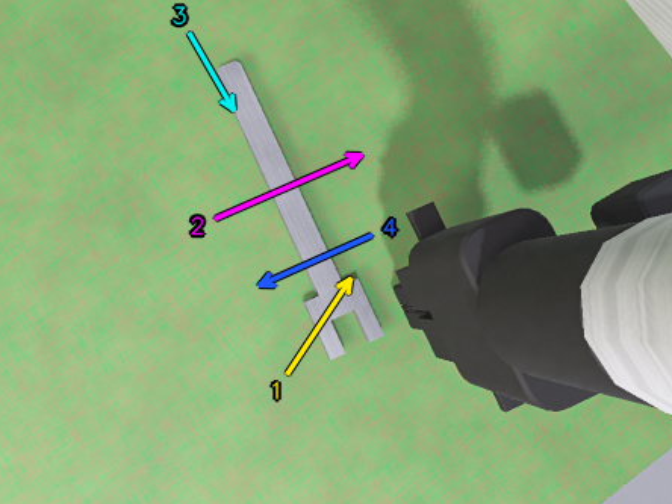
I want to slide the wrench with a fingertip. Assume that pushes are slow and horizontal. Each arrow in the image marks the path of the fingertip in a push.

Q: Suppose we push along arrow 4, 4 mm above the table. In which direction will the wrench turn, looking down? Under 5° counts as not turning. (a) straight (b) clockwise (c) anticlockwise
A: b
